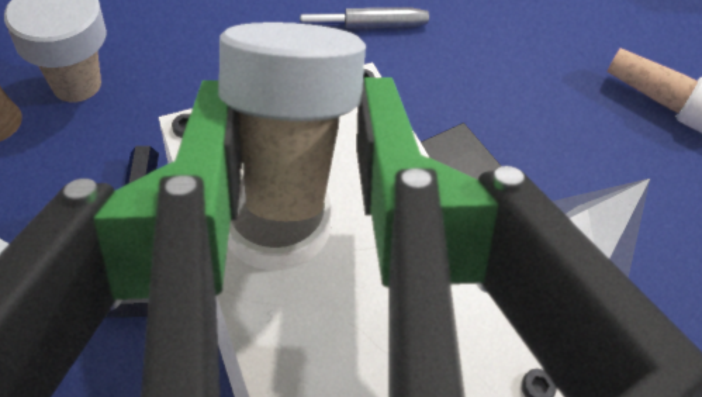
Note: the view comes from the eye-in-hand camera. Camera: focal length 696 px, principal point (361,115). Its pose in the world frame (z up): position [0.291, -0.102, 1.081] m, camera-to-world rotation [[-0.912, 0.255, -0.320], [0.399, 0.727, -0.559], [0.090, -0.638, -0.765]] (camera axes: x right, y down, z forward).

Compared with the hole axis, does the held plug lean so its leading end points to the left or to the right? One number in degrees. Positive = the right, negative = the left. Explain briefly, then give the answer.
Leading end at (284,204)
30 mm back along its center line: (292,64)
If it were straight, that would be at (285,112)
The difference has a component of 7.0 px to the right
At about 5.38 px/mm, that's 7.0 / 5.38 = 1.3 mm
Its rear end leans asin(1.3 / 30) = 2° that way, so its leading end points to the left
Final answer: -2
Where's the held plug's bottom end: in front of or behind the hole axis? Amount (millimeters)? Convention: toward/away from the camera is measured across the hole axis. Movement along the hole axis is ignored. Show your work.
Leading end at (284,204), hole at (276,204)
Gap along the axis ≈ 6.2 mm
Pushed straight in, it lands at (284,219)
Its miss has a component of 14.9 px toward the viewer
Scale that way ≈ 3.94 px/mm
Offset = 14.9 / 3.94 = 3.8 mm
Final answer: 3.8 mm in front
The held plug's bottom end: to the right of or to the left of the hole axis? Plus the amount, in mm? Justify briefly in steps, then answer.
Leading end at (284,204), hole at (276,204)
Gap along the axis ≈ 6.2 mm
Pushed straight in, it lands at (284,219)
Its miss has a component of 8.0 px to the right
Scale that way ≈ 4.61 px/mm
Offset = 8.0 / 4.61 = 1.7 mm
Final answer: 1.7 mm right
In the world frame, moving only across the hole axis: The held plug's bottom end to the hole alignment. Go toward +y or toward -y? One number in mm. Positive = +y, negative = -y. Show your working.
Move to the right ≈ -1.7 mm, along [-0.94, 0.33, 0.00]
Move away from the viewer ≈ 3.8 mm, along [-0.33, -0.94, 0.00]
y: -1.7 × 0.33 + 3.8 × -0.94 = -4.1 mm
Final answer: -4.1
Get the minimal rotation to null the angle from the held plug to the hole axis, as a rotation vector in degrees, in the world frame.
[-30, 13, 0]
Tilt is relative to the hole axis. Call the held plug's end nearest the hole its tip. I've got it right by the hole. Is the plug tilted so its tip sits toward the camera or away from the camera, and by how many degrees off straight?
Tip toward the camera, 33°
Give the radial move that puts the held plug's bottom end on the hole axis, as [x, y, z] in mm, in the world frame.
[0.4, -4.1, 0.0]
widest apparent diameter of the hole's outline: 96 px
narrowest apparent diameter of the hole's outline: 81 px
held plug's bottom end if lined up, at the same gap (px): (276,189)
